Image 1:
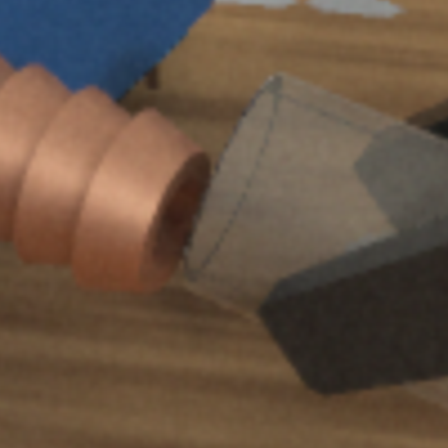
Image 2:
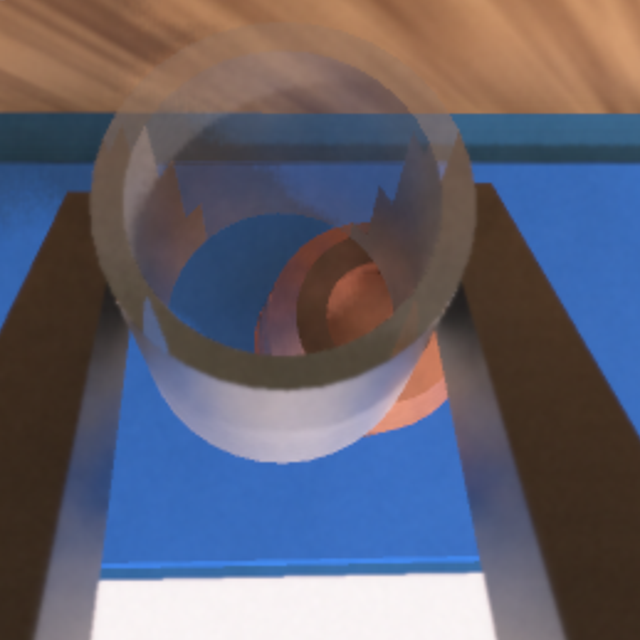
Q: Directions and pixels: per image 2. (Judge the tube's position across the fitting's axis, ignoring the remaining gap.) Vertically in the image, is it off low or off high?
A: Low
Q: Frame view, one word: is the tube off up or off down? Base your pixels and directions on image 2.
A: down
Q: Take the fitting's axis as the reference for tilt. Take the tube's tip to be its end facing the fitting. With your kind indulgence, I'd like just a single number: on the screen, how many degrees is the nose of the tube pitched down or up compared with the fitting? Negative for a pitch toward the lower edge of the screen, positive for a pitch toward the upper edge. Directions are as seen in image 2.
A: -6°
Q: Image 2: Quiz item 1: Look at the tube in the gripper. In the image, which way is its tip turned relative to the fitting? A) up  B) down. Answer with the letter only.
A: B
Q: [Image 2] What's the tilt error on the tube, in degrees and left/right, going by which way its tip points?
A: 4° right
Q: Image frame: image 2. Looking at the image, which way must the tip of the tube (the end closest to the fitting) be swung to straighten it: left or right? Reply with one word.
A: left
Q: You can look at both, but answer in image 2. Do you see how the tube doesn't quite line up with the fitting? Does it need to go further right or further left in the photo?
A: It needs to go further right.
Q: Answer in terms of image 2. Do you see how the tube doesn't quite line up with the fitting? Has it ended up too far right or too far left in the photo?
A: It's ended up too far left.
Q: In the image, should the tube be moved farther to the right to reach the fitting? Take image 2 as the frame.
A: Yes
